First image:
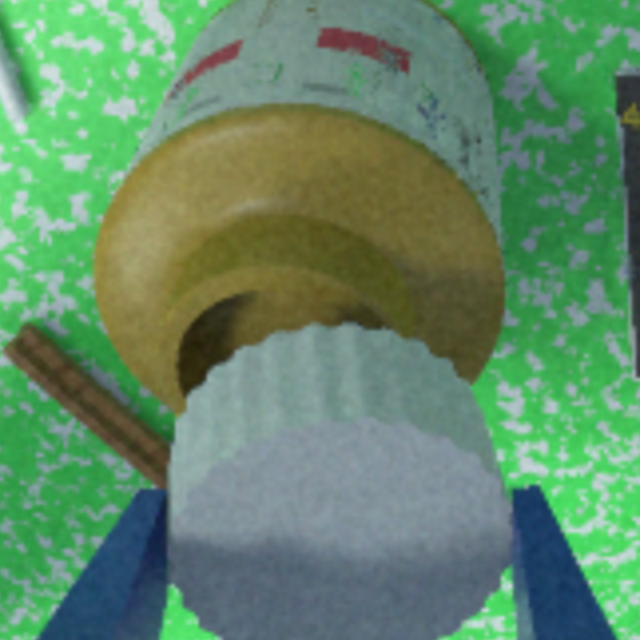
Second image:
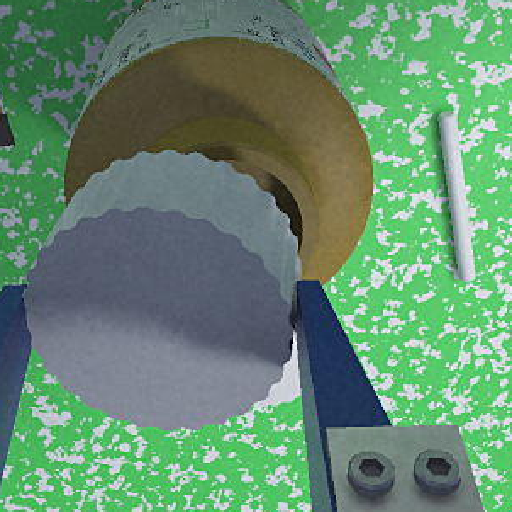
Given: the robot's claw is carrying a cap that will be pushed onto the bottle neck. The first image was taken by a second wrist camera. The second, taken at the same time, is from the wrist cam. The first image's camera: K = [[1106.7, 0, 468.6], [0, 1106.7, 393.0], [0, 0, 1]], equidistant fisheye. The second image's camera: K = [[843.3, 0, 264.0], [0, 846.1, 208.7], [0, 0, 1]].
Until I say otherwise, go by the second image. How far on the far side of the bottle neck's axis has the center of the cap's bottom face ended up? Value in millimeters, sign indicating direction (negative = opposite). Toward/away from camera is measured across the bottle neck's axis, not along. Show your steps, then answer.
The second image: leading end at (179, 260), bottle neck at (223, 234)
The first image: leading end at (329, 457), bottle neck at (281, 377)
Let g be the gap along the axis, d the offset away from the second image's camera, and s the offset to the right in the second image
s ≈ -8.7 mm
In the second image it looks 4.5 mm out along the axis: 0.46 g + 0.89 d + 0.05 s = 4.5
In the first image it looks 10.0 mm out along the axis: 0.64 g - 0.75 d + 0.17 s = 10.0
Solving: g = 15.2 mm, d = -2.3 mm
Final answer: -2.3
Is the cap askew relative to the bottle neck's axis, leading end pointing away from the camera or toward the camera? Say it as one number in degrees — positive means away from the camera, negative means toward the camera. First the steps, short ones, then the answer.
Leading end at (179, 260)
20 mm back along its center line: (157, 325)
If it were straight, that would be at (177, 319)
The difference has a component of 6.5 px away from the camera
At about 5.09 px/mm, that's 6.5 / 5.09 = 1.3 mm
Its back end leans asin(1.3 / 20) = 4° that way, so its leading end points toward the camera
Final answer: -4
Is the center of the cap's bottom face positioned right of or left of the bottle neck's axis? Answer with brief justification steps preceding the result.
Leading end at (179, 260), bottle neck at (223, 234)
Gap along the axis ≈ 15.2 mm
Pushed straight on, it lands at (180, 224)
Its miss has a component of 42.4 px left
Scale that way ≈ 4.89 px/mm
Offset = 42.4 / 4.89 = 8.7 mm
Final answer: Left
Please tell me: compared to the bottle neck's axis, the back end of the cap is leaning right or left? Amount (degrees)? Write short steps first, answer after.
Leading end at (179, 260)
20 mm back along its center line: (157, 325)
If it were straight, that would be at (177, 319)
The difference has a component of 19.9 px left
At about 6.02 px/mm, that's 19.9 / 6.02 = 3.3 mm
Its back end leans asin(3.3 / 20) = 9° that way, so its leading end points right
Final answer: Left, 9 degrees
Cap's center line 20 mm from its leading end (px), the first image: (342, 554)
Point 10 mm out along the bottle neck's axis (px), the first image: (273, 420)
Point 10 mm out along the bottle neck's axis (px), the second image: (224, 257)
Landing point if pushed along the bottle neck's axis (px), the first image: (338, 390)
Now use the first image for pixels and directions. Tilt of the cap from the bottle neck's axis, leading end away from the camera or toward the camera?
Away
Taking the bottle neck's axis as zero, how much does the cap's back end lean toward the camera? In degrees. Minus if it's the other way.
5
